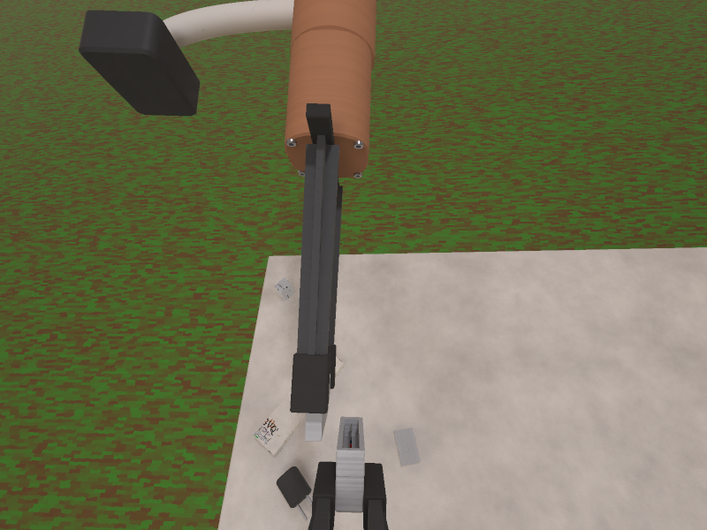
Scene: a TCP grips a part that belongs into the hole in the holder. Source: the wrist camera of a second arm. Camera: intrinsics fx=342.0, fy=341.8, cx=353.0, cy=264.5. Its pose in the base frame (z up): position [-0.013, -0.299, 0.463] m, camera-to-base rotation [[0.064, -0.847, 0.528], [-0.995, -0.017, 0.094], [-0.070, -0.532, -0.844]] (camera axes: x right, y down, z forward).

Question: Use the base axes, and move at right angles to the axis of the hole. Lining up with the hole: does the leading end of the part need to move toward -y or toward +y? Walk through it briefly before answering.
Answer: Move to the right ≈ 15.6 mm, along [0.06, -0.99, -0.12]
Move further from the camera ≈ 0.4 mm, along [0.43, 0.13, -0.89]
y: 15.6 × -0.99 + 0.4 × 0.13 = -15.4 mm
Answer: -y
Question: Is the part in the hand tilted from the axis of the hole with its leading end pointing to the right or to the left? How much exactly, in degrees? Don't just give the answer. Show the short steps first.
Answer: Leading end at (317,424)
10 mm back along its center line: (318,402)
If it were straight, that would be at (318,402)
The difference has a component of 0.2 px to the left
At about 2.14 px/mm, that's 0.2 / 2.14 = 0.1 mm
Its back end leans asin(0.1 / 10) = 1° that way, so its leading end points to the right
Answer: 1 degree right
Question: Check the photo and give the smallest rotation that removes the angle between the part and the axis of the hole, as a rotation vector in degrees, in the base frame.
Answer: [0, 2, 0]
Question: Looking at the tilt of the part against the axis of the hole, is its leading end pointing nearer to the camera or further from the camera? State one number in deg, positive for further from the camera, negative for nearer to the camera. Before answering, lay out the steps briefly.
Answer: If it were straight, the part would be seen about 71° from end-on
It's seen about 70° from end-on
Its back end leans 71 - 70 = 1° nearer to the camera, so its leading end points further from the camera
Answer: 1
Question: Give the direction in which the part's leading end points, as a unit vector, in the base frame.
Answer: [-0.89, 0.00, -0.46]
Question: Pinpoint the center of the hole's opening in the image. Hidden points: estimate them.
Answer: (351,431)
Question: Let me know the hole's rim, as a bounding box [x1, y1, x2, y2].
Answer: [342, 418, 359, 448]
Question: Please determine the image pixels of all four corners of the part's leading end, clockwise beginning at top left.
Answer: (315,411), (328,411), (321,441), (305,441)
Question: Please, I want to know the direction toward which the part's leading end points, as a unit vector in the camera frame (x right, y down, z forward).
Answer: [-0.02, 1.00, -0.09]
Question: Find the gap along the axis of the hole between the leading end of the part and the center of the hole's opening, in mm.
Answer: 2.9
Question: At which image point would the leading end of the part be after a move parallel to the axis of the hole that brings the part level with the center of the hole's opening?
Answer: (317,431)
